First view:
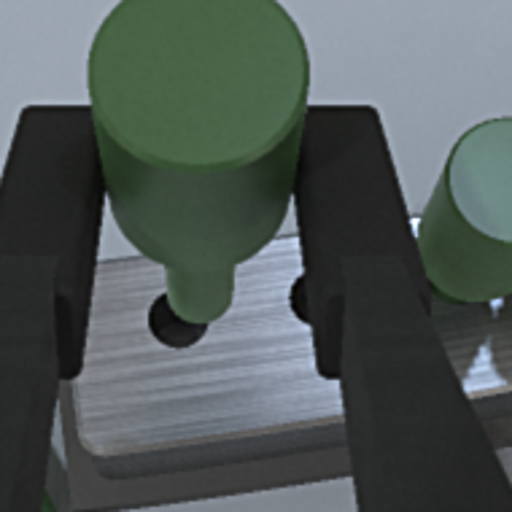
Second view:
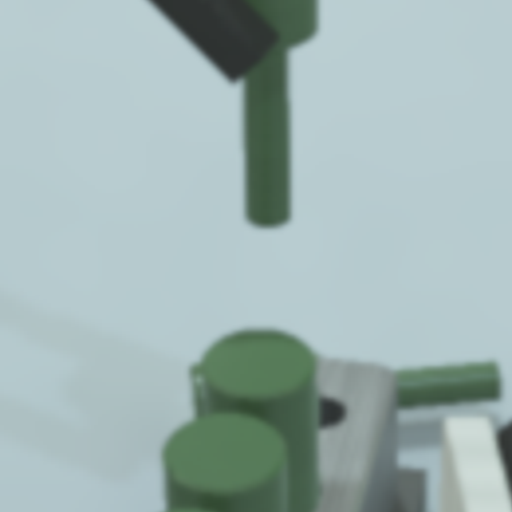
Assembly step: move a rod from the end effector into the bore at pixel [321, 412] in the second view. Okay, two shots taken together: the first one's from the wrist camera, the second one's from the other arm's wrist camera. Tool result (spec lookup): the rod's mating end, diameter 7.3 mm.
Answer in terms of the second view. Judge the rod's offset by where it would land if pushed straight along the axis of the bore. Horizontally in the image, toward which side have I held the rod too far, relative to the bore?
The left.
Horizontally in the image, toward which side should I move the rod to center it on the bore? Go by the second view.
The right.
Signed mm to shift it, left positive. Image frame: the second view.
-7.4 mm
